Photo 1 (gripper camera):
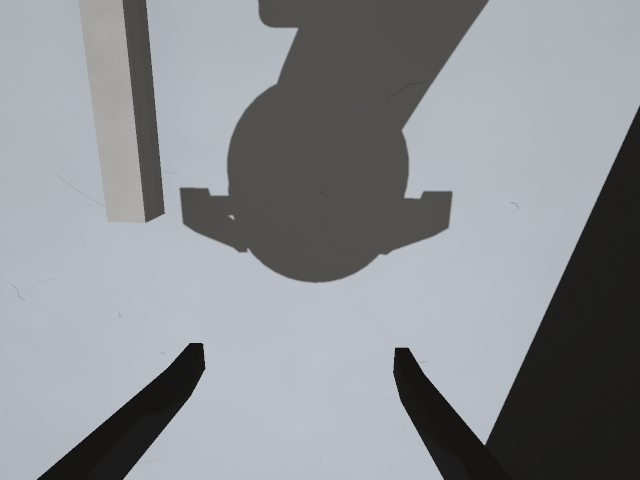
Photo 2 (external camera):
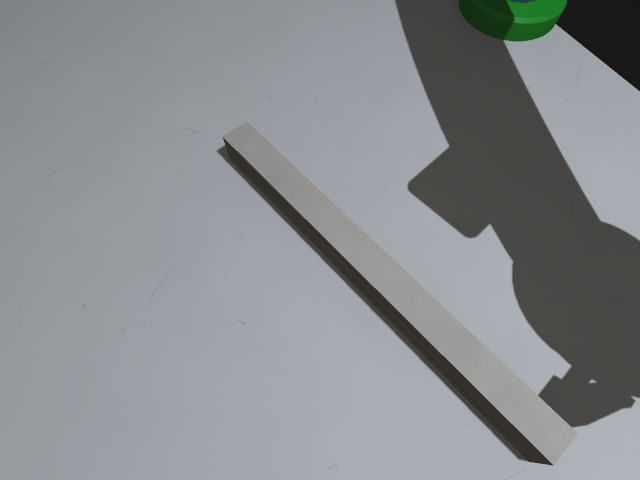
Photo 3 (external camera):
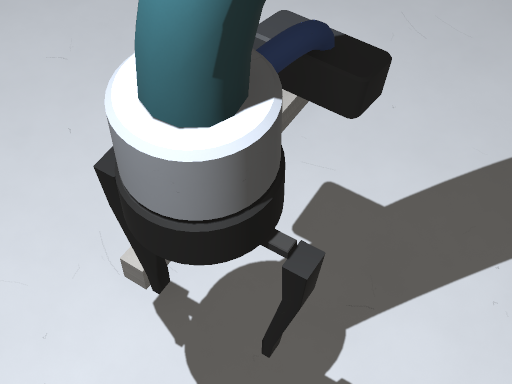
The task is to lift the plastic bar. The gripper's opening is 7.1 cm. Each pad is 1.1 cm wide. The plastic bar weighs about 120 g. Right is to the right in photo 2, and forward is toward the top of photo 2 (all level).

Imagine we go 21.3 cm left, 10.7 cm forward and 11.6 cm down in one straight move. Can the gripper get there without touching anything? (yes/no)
no
